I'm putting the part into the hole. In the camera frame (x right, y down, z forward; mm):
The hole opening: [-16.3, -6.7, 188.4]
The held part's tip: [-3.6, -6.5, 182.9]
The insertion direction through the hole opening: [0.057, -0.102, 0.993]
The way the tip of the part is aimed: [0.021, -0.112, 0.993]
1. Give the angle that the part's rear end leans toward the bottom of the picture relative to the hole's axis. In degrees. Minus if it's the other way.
+0.6
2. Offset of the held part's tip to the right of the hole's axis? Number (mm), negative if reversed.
+13
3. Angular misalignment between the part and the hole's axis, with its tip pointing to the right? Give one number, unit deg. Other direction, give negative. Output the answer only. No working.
-2.1
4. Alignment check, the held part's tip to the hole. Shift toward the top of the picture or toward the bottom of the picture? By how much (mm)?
0 mm
